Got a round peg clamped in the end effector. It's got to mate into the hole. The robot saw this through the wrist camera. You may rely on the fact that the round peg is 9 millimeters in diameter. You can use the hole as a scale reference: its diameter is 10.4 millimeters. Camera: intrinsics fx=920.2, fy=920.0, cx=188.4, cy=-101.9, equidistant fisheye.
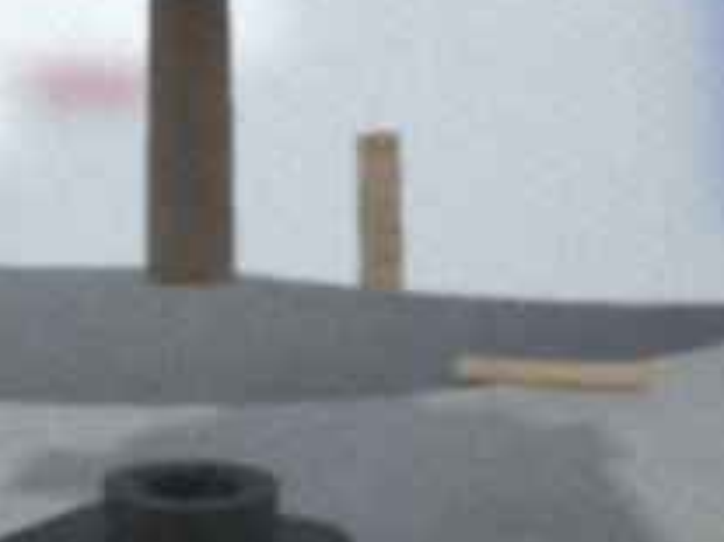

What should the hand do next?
Swing the round peg's back end 6° toward the camera, pivoting on its tip. Shift the round peg 1.1 mm toward the camera. Then slide it straight in.
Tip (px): (190, 285)
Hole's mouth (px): (190, 482)
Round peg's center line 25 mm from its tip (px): (189, 45)
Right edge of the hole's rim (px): (243, 481)
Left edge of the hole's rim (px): (136, 481)
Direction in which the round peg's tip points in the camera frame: [0.00, 0.91, -0.42]
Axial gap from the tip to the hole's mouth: 20.4 mm
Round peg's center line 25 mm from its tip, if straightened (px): (190, 40)
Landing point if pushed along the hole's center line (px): (190, 479)
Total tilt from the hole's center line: 6°
